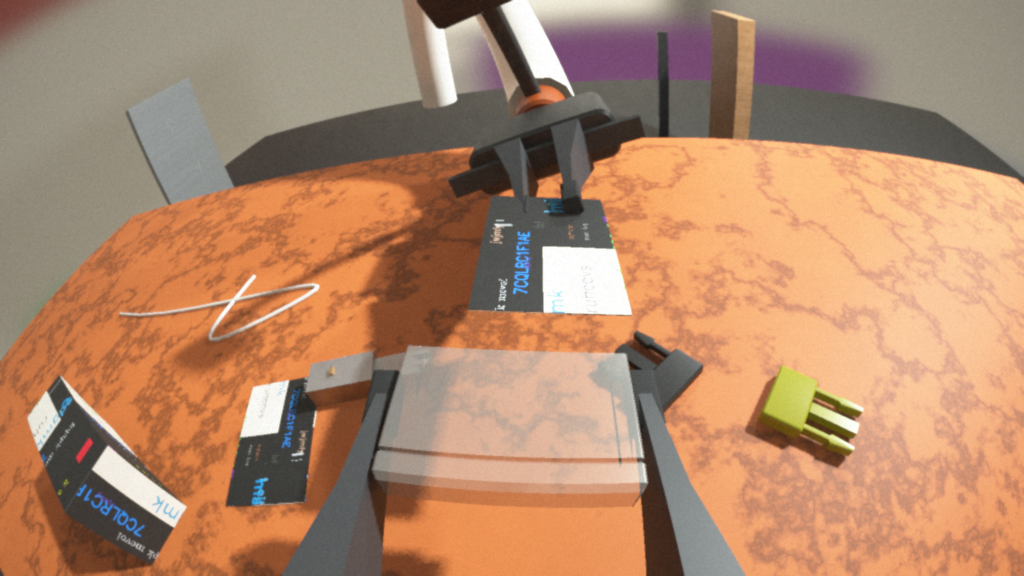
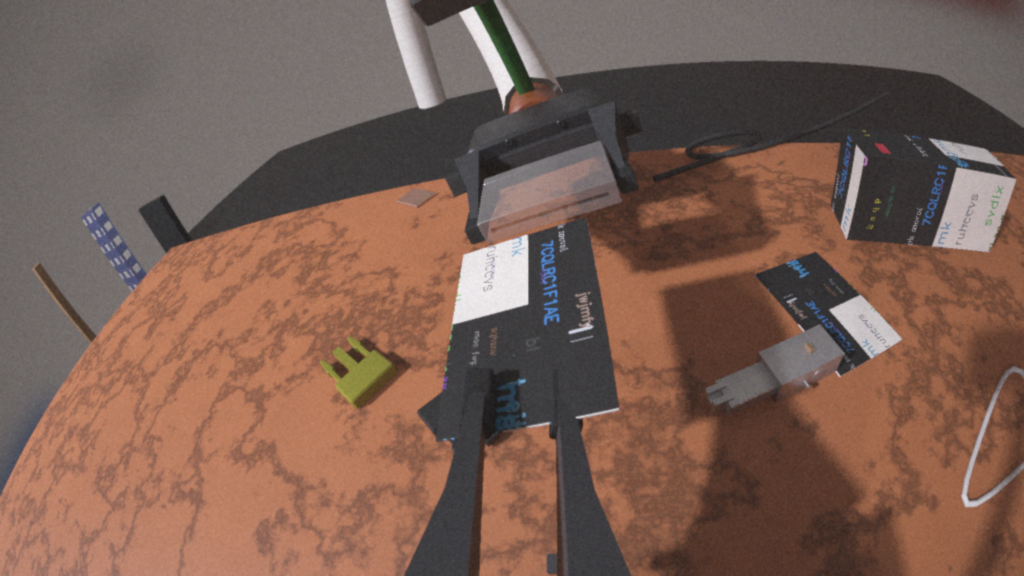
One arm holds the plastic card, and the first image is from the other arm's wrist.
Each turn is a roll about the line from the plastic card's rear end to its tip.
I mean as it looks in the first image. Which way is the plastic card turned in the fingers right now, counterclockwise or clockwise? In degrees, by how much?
22 degrees clockwise
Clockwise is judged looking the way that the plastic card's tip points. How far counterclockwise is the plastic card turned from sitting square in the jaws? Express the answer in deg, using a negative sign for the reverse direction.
22
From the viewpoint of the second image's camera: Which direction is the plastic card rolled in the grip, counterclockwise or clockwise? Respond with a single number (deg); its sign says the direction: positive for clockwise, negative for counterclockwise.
-22
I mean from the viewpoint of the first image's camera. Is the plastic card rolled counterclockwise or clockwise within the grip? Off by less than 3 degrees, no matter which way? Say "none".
Clockwise
